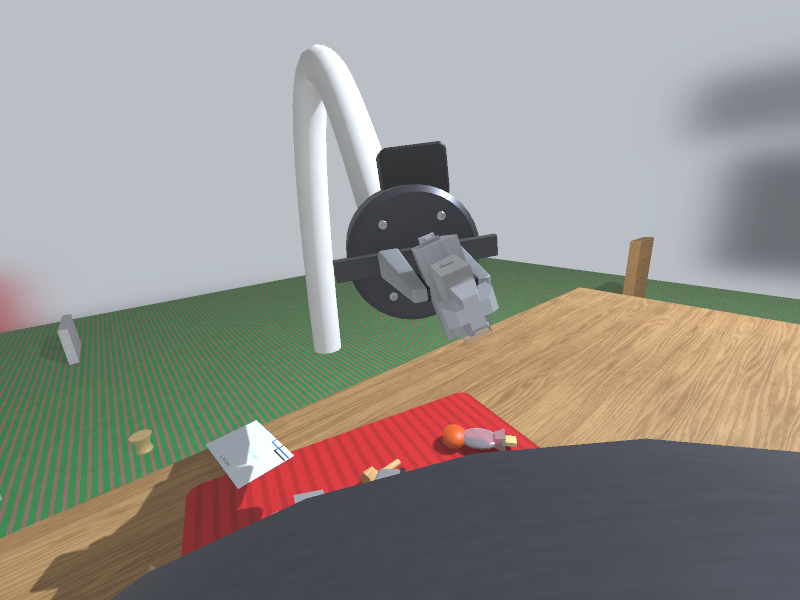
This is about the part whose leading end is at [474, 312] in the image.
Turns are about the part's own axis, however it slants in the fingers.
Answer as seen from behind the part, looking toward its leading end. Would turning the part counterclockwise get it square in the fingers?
Yes
